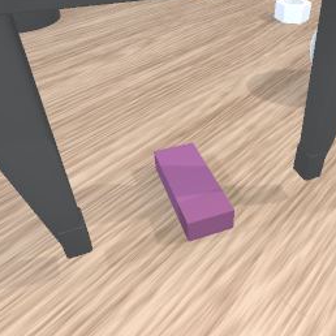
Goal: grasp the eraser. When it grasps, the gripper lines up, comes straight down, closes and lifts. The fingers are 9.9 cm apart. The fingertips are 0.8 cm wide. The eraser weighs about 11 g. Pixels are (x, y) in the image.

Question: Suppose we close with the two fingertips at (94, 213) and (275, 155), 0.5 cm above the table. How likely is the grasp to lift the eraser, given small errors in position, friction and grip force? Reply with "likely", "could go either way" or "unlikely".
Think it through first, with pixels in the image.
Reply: Way in: clear.
The fingers overlap it by 0.7 cm from their tips.
Width at the pads: 2.2 cm
Once gripped, the pads press on it about 5° from head-on.
Weight: about 11 g
Center of mass: (191, 187), 0.4 cm horizontally from the middle of where it's gripped
The pads can hold that.
Answer: likely
